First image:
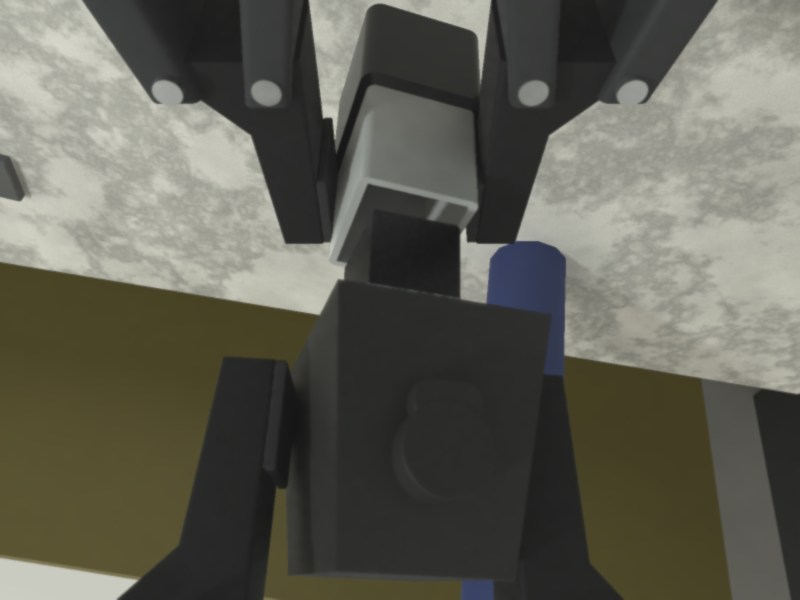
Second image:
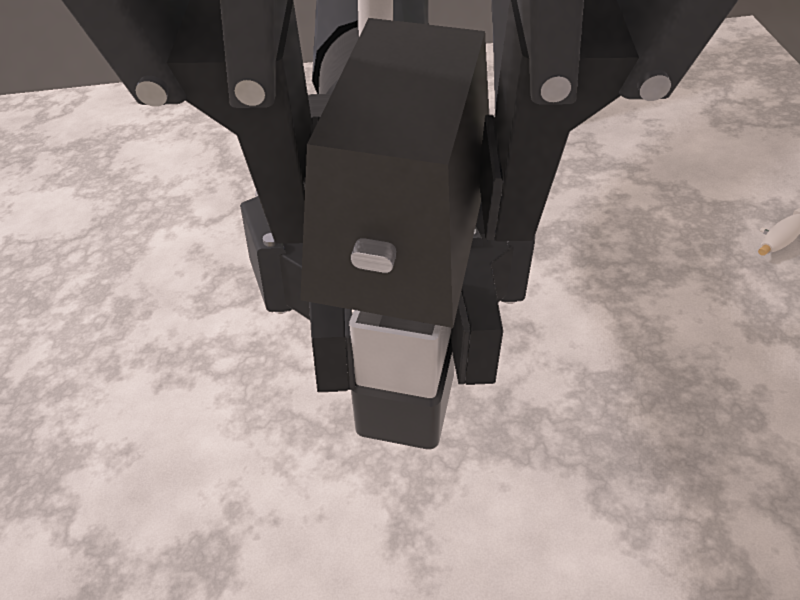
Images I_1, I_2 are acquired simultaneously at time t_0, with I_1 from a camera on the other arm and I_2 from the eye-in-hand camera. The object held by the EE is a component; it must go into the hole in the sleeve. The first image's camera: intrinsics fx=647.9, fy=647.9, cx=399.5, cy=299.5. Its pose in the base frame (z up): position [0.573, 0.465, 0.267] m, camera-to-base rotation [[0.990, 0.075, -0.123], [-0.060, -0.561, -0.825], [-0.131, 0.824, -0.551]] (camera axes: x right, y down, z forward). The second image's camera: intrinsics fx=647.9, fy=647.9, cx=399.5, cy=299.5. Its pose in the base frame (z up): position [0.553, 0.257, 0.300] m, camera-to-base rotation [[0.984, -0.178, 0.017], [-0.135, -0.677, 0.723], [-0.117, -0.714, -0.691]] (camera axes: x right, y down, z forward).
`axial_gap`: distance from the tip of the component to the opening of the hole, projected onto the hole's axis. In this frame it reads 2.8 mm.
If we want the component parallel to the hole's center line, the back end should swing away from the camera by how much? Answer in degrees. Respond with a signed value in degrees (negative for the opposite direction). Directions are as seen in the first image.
-7
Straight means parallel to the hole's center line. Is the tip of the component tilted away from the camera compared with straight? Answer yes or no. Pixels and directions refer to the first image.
no
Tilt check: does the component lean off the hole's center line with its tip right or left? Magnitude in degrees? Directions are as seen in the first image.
0°
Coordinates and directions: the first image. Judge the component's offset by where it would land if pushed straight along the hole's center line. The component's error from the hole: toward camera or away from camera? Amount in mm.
Toward camera, 1.1 mm.
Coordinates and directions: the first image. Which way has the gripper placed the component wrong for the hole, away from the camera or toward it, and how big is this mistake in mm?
Toward the camera, 1.1 mm.
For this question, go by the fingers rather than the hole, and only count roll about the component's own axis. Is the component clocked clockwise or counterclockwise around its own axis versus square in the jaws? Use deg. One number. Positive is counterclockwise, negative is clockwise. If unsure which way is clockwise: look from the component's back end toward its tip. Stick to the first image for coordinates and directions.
-13
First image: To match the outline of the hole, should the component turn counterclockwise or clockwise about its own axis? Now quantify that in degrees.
0°
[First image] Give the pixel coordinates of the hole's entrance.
(398, 235)
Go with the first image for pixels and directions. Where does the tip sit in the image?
(399, 244)
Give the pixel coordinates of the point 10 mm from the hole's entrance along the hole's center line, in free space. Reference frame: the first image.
(397, 280)
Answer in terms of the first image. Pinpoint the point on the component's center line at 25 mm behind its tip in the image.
(393, 376)
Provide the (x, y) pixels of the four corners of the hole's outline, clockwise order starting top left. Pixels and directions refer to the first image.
(367, 183), (469, 207), (424, 278), (336, 261)
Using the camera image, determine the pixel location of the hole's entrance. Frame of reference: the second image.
(404, 293)
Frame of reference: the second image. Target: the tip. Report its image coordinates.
(405, 282)
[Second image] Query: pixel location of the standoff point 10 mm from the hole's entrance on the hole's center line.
(404, 263)
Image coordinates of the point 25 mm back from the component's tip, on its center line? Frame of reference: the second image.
(404, 208)
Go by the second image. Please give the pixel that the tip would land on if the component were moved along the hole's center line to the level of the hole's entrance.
(405, 290)
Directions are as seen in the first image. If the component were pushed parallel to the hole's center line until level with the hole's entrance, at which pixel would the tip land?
(399, 232)
